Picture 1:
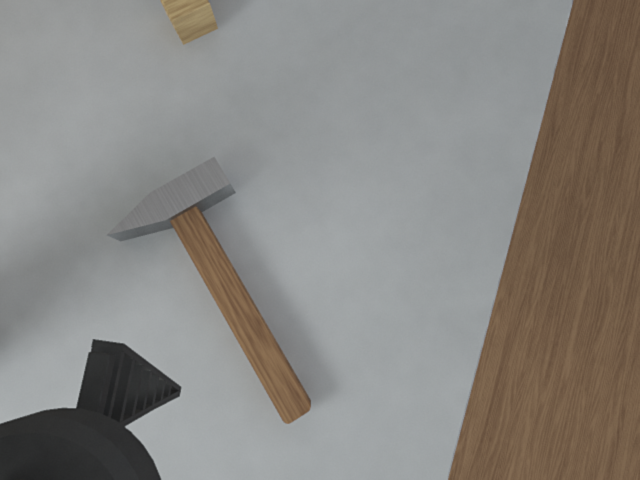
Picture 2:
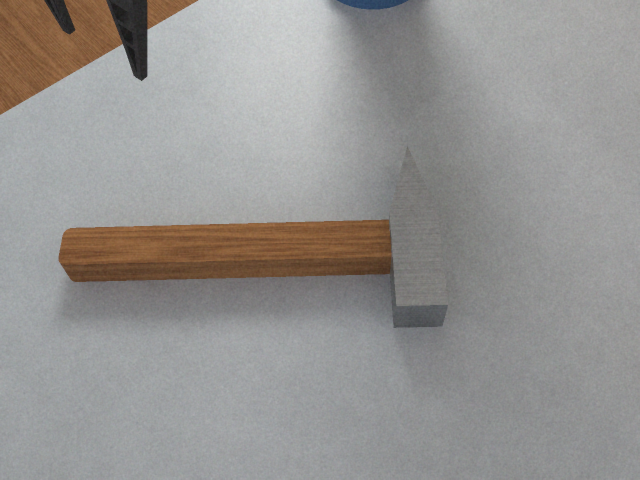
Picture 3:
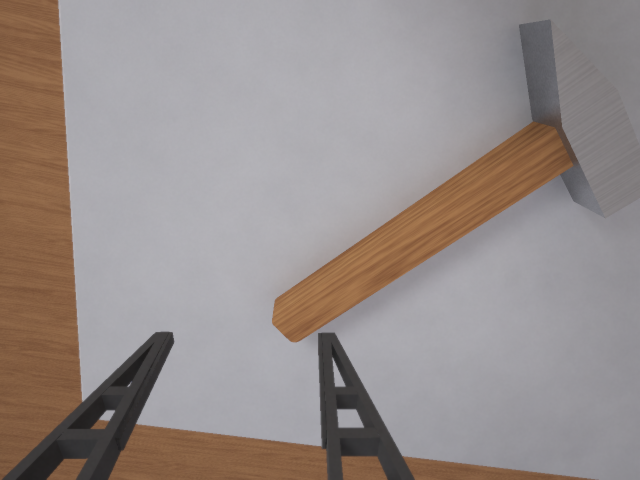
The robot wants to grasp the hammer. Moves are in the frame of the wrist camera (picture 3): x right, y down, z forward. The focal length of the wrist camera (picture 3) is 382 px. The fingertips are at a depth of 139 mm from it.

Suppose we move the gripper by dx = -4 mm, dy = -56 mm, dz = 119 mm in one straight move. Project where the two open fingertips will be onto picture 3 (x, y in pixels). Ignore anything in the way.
[235, 208] and [313, 209]

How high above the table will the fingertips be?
-10 mm

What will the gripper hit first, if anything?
The table

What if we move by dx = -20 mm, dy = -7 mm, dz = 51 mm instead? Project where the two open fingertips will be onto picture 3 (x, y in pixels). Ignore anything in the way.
[172, 296] and [278, 297]

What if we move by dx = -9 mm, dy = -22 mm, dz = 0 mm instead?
[150, 275] and [294, 276]

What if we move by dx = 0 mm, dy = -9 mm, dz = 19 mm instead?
[191, 303] and [318, 304]
